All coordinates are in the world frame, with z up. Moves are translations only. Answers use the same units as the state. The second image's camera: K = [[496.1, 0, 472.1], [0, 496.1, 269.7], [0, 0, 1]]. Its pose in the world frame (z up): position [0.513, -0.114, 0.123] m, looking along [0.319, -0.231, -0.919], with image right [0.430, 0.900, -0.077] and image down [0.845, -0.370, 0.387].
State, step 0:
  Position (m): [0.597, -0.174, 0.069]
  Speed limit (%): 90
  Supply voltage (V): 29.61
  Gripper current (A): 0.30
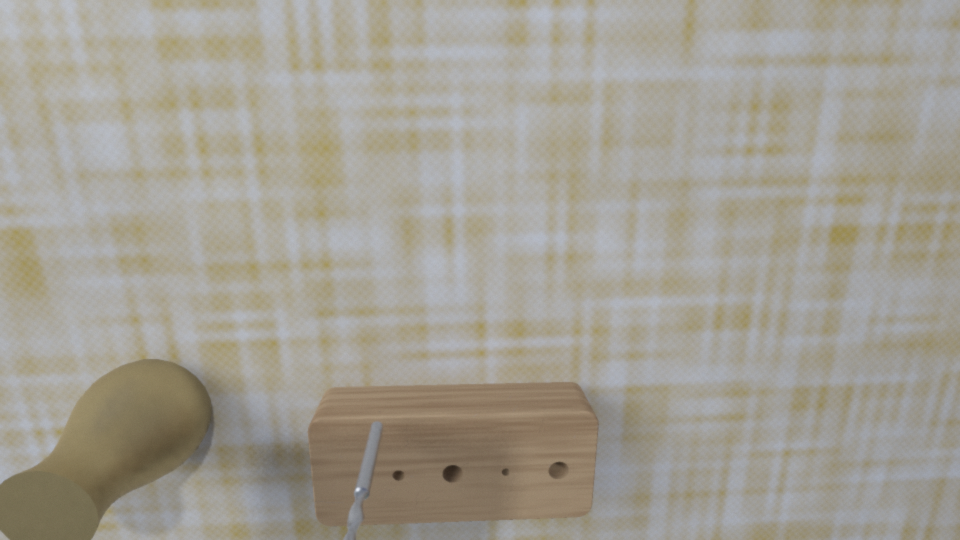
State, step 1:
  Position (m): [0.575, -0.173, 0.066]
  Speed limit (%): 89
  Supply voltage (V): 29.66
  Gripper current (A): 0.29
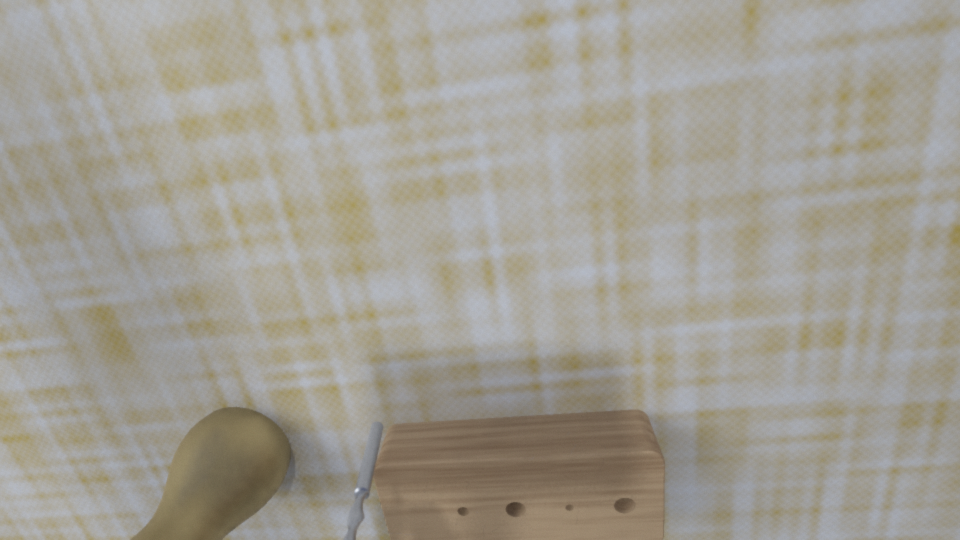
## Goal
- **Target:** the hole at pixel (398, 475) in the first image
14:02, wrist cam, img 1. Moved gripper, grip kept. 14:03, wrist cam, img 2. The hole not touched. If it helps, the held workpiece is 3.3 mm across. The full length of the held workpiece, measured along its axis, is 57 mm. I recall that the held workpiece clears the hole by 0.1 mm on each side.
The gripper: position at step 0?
[0.597, -0.174, 0.069]
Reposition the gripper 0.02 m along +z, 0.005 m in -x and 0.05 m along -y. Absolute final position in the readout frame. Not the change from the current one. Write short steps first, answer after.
Now at [0.575, -0.173, 0.066]
Move by [-0.005, -0.050, 0.020]
x: 0.575 - 0.005 = 0.570
y: -0.173 - 0.050 = -0.223
z: 0.066 + 0.020 = 0.086
Answer: [0.570, -0.223, 0.086]
